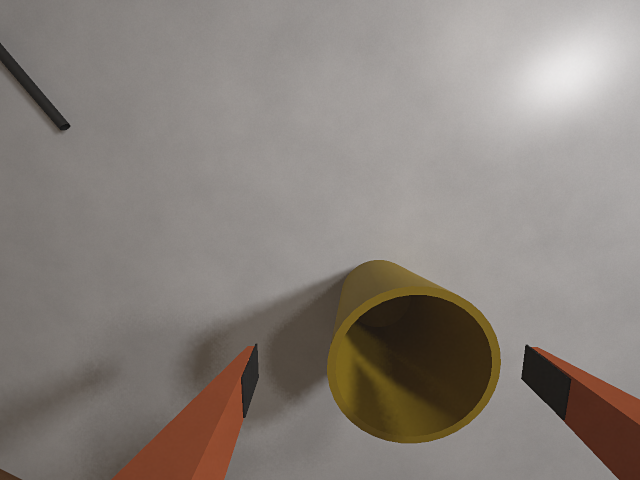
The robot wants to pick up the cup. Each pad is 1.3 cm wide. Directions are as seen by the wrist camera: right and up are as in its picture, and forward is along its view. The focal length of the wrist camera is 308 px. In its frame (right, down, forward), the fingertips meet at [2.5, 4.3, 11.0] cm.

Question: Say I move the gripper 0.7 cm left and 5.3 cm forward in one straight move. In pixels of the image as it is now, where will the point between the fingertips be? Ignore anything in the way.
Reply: [353, 320]

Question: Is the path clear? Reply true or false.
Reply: false
